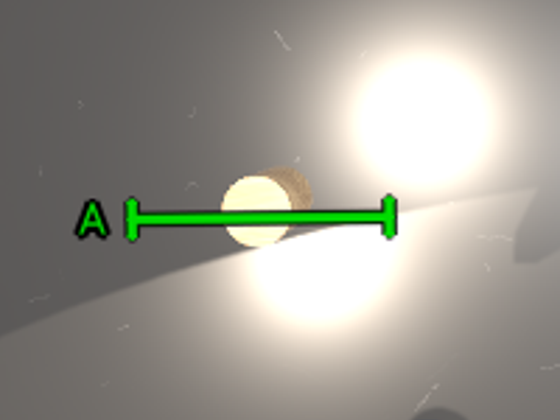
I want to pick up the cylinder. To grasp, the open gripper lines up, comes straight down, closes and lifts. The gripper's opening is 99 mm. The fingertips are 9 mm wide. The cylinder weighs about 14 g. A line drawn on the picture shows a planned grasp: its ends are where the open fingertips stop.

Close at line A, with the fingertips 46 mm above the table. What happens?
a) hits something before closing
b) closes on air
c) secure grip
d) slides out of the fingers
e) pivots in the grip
b
